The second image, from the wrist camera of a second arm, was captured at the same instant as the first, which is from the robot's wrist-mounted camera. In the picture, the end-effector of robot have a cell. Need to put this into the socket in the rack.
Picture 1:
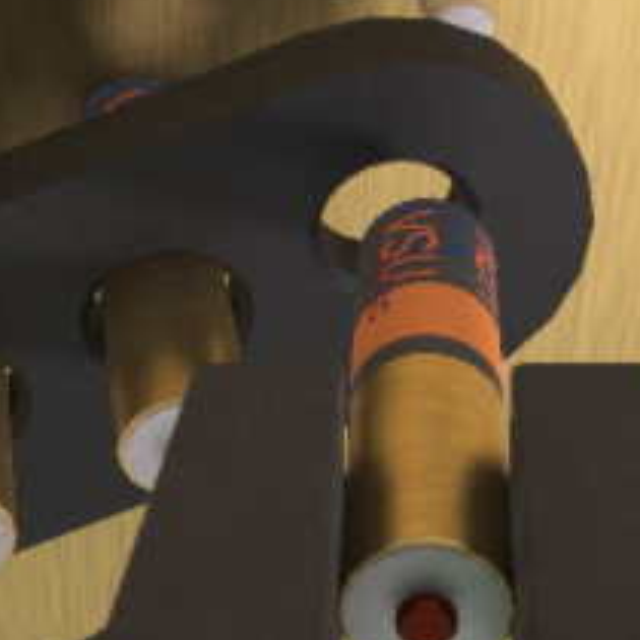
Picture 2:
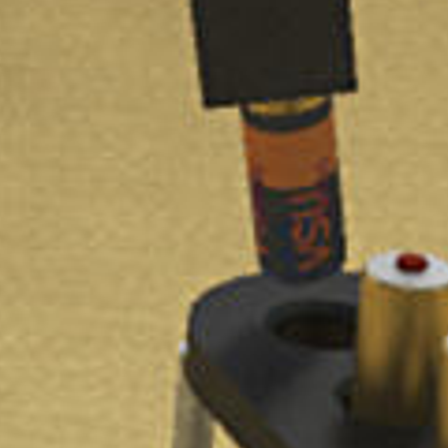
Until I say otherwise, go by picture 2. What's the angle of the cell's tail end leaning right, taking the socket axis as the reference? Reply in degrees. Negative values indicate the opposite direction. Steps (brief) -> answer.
Tip at (302, 260)
20 mm back along its center line: (287, 114)
If it were straight, that would be at (317, 97)
The difference has a component of 28.4 px left
At about 8.95 px/mm, that's 28.4 / 8.95 = 3.2 mm
Its tail end leans asin(3.2 / 20) = 9° that way, so its tip points right
Final answer: -9
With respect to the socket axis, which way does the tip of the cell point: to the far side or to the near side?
far side
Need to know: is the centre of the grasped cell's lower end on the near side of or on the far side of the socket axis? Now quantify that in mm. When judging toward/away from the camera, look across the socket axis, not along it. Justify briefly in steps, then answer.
Picture 2: tip at (302, 260), socket at (324, 324)
Picture 1: tip at (426, 256), socket at (395, 231)
Let g be the gap along the axis, d the offset away from picture 2's camera, and s the offset to the right in picture 2
s ≈ -3.2 mm
In picture 2 it looks 7.1 mm out along the axis: 0.91 g + 0.41 d = 7.1
In picture 1 it looks 1.7 mm across the axis (right is positive): 0.94 d - 0.34 s = 1.7
Solving: g = 7.5 mm, d = 0.7 mm
Final answer: 0.7 mm to the far side
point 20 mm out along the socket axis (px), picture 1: (445, 395)
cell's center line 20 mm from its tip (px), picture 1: (426, 394)
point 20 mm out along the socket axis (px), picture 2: (339, 164)
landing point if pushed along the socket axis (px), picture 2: (297, 319)
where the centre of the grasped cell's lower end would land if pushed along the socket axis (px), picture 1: (408, 199)
